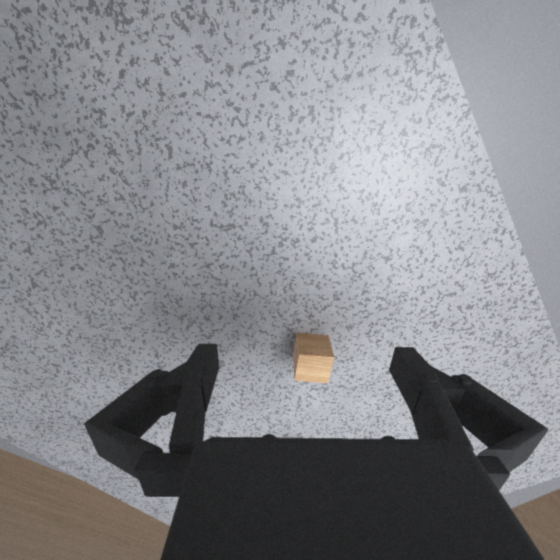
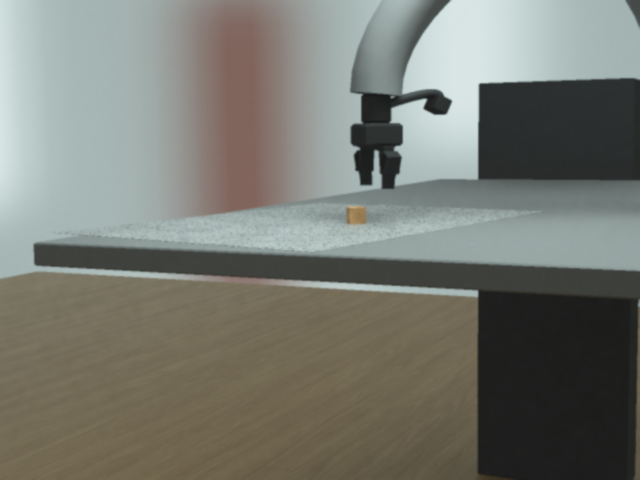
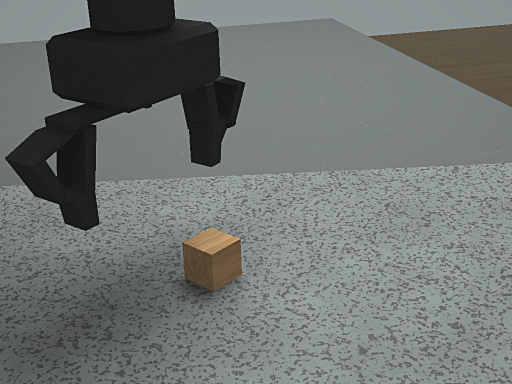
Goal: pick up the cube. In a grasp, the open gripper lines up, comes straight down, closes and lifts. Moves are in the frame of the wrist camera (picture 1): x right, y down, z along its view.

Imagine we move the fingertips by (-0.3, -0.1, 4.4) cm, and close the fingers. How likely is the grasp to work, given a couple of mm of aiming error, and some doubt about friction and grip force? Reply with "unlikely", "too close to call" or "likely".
too close to call
